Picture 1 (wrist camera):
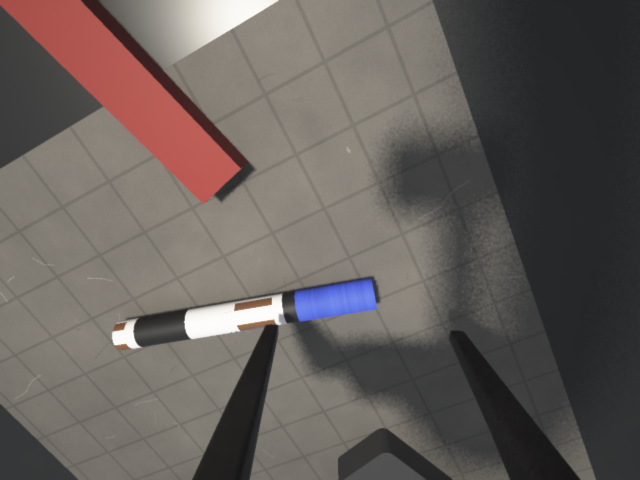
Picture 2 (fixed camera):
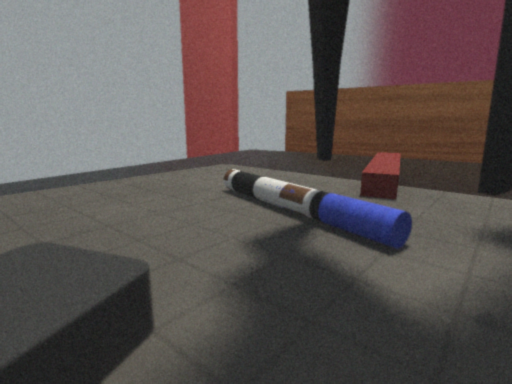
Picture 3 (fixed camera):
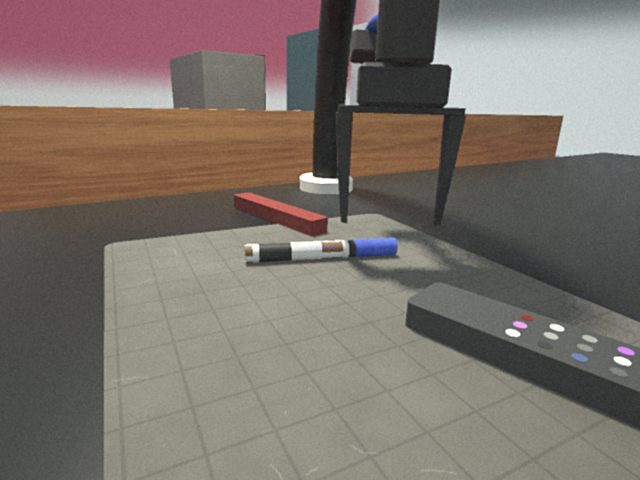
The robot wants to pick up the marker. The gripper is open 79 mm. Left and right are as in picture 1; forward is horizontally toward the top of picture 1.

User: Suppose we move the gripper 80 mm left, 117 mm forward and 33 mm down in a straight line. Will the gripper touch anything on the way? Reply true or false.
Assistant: true
